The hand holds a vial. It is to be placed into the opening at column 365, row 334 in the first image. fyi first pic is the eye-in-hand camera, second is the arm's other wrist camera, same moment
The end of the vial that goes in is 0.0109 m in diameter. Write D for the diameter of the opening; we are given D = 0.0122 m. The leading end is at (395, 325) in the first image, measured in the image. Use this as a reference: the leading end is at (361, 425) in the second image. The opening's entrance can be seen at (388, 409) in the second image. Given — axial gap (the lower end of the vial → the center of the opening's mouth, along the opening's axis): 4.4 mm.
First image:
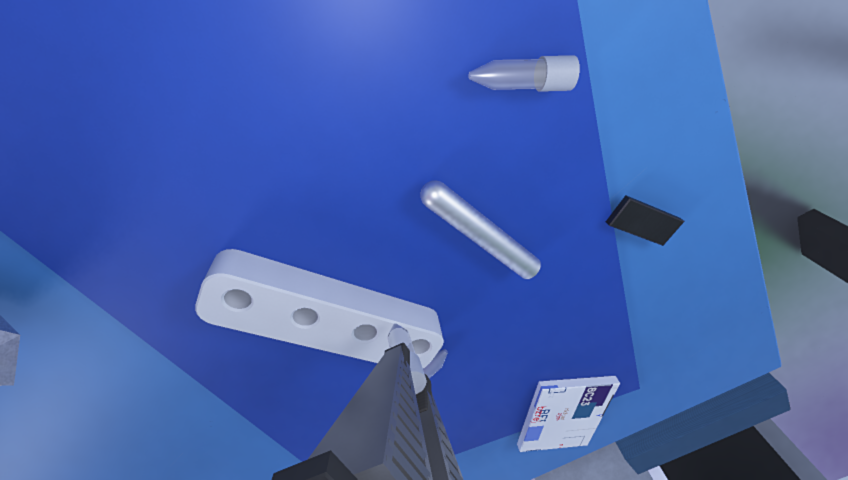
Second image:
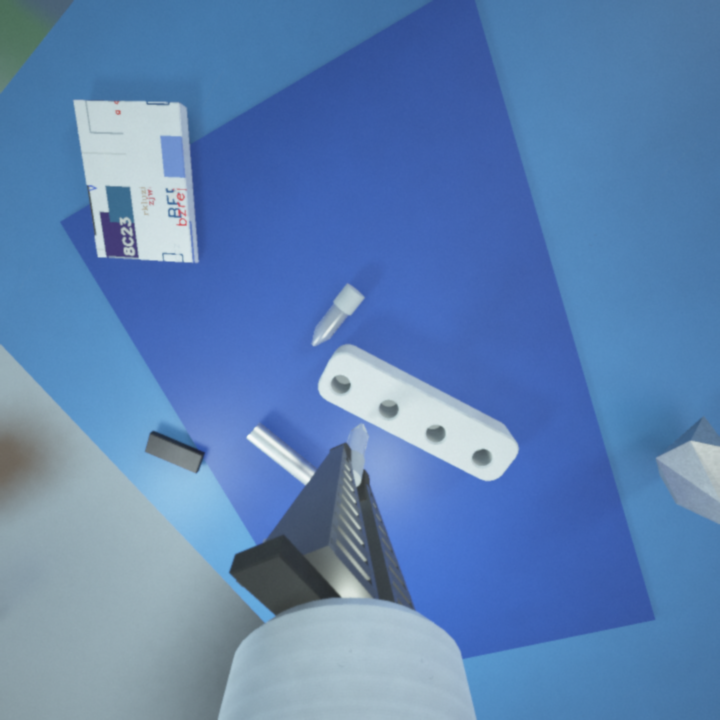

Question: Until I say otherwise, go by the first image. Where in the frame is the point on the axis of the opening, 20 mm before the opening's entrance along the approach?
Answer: (366, 364)

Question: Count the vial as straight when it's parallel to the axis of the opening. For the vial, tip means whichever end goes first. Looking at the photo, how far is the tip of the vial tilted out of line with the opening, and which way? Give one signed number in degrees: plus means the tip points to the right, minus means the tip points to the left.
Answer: -5°

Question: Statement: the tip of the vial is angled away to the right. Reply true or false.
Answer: false

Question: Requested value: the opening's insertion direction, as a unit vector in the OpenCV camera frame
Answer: [-0.13, -0.56, 0.82]

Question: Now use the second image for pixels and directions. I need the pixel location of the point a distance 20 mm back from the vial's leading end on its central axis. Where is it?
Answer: (355, 447)

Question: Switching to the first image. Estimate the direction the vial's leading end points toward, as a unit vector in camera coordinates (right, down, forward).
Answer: [-0.21, -0.40, 0.89]

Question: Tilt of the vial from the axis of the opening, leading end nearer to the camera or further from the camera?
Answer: further

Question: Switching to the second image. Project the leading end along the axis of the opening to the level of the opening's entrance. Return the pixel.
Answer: (362, 422)

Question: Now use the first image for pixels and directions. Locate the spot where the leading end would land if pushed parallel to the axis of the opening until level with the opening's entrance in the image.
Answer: (394, 319)

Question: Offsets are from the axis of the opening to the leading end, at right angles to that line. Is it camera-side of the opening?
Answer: Yes.

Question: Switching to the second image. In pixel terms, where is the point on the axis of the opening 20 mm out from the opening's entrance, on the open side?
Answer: (388, 425)
